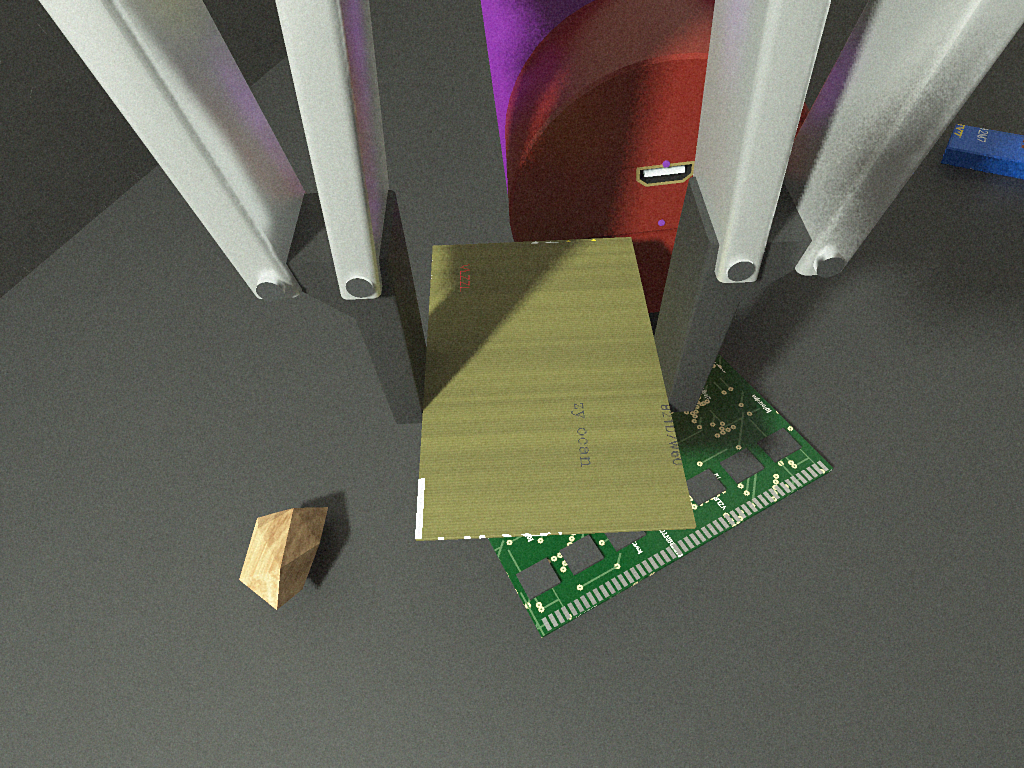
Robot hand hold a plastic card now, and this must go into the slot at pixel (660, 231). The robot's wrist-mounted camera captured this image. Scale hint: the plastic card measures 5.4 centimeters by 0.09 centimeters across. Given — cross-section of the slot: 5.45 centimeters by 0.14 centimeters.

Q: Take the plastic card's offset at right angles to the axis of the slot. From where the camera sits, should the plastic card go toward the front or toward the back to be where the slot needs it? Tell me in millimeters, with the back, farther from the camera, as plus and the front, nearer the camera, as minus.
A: +21.1 mm

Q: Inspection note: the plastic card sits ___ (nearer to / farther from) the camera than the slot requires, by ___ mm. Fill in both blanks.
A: Nearer to, 21.1 mm

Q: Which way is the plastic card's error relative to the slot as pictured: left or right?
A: Left

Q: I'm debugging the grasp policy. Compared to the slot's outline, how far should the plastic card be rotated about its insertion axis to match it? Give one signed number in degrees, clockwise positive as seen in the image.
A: -4.9°
